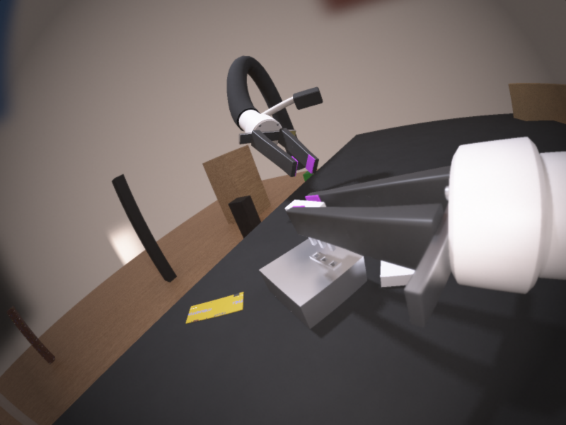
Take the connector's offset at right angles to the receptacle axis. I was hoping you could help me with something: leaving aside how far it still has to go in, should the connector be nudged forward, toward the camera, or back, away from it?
forward
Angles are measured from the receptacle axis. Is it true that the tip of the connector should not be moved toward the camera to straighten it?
No
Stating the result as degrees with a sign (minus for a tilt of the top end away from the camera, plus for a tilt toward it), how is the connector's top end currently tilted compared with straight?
+4°
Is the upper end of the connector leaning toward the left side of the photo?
Yes
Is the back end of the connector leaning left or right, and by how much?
Left, 8°
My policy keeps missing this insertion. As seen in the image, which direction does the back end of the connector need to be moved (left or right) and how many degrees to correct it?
Right, 8 degrees
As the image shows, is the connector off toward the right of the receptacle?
Yes
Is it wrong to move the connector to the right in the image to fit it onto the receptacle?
Yes
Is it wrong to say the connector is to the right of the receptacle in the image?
No
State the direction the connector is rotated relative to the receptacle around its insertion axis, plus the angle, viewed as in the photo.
counterclockwise, 5°
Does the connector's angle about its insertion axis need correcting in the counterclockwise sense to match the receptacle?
No.
